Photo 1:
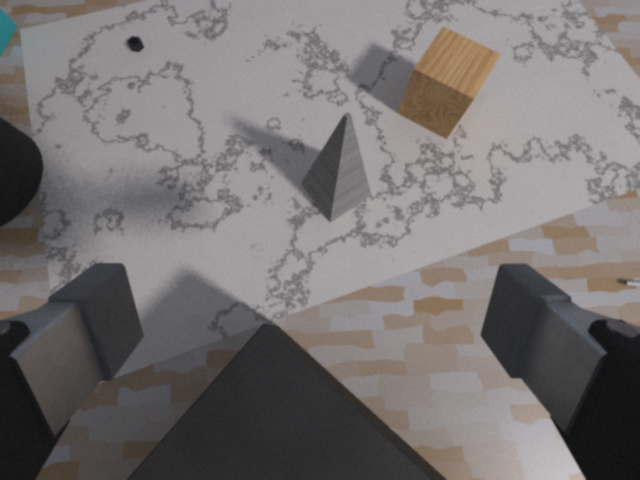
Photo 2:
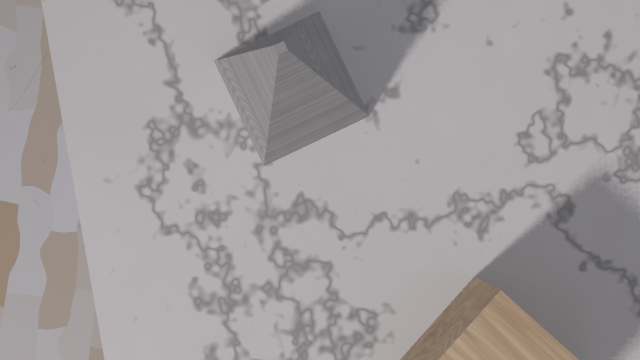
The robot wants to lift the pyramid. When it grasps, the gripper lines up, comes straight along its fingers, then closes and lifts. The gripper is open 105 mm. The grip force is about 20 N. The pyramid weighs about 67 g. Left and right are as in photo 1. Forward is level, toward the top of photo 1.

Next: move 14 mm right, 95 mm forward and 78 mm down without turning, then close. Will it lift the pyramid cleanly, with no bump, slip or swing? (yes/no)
no

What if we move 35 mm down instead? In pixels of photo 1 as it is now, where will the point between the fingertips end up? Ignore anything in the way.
[313, 309]

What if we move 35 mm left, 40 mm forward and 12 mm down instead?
[220, 194]

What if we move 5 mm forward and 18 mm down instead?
[313, 292]

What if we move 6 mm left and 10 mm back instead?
[293, 336]

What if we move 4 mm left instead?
[300, 301]

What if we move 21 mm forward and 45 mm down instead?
[314, 265]

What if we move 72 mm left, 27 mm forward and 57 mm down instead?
[167, 257]
